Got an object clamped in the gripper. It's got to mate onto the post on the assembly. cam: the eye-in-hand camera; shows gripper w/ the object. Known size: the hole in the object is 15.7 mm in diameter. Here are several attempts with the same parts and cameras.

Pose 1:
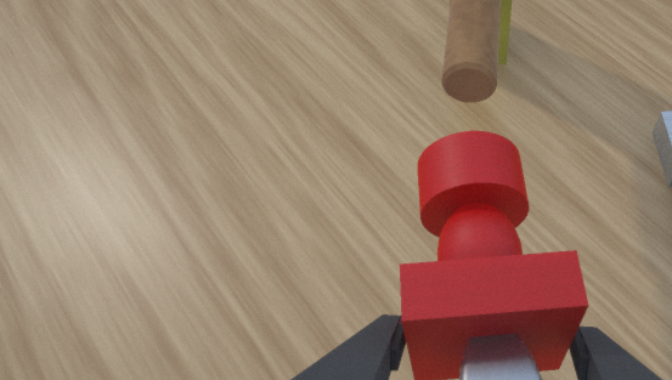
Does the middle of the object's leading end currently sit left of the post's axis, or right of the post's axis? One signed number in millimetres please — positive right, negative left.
1
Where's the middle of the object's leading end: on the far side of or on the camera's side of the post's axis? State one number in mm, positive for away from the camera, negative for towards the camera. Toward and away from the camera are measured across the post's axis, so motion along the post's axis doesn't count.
2
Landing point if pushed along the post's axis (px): x=474, y=91

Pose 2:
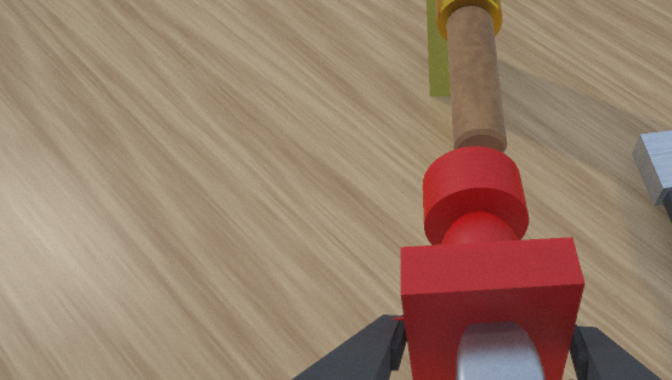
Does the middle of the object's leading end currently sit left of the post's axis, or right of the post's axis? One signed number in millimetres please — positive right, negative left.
-3
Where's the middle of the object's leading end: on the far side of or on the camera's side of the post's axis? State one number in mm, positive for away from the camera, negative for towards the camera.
-3
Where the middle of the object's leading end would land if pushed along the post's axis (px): x=468, y=143

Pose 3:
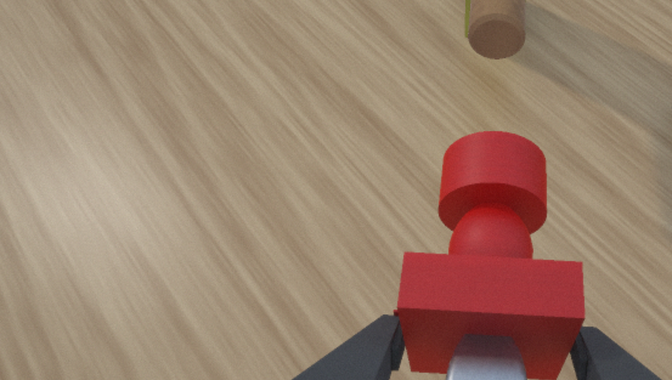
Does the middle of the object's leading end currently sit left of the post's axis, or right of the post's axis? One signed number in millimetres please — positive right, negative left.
1
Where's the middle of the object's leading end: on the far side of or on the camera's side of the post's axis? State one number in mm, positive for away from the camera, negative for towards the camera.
12
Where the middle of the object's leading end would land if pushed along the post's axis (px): x=498, y=75

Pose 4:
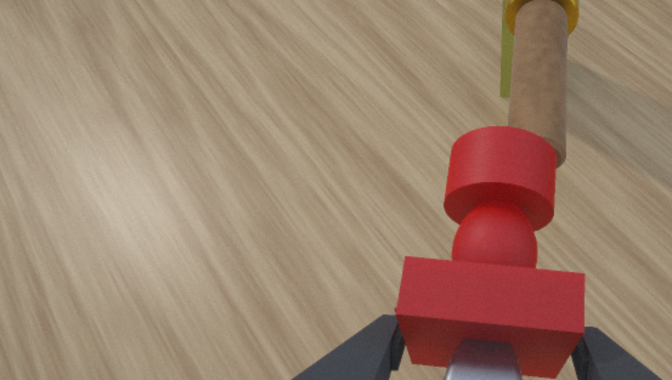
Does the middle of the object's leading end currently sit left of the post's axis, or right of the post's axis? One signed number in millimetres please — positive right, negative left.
-8
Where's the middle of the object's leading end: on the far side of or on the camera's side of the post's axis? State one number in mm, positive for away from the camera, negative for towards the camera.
-2
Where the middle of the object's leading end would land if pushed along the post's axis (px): x=503, y=153

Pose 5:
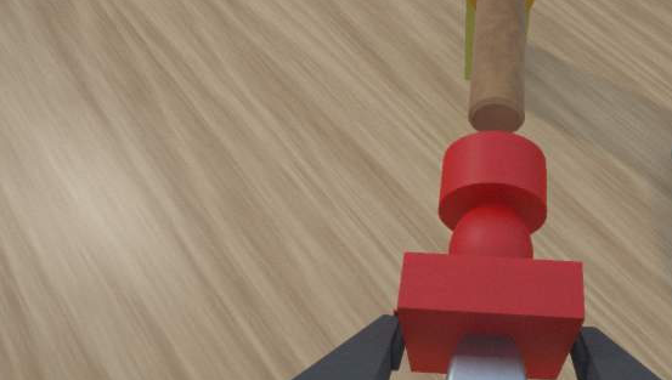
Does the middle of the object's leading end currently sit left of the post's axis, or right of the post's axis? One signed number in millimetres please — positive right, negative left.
0
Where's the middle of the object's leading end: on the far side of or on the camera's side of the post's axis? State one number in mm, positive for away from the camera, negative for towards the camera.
0
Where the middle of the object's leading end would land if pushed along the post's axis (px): x=496, y=120

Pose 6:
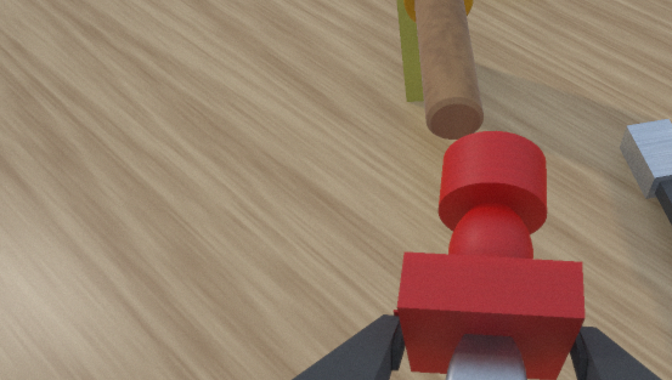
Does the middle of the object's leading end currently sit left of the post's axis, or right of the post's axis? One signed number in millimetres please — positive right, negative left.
8
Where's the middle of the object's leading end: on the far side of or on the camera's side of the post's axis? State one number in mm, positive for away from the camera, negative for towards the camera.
4
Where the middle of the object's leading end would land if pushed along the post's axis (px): x=488, y=129
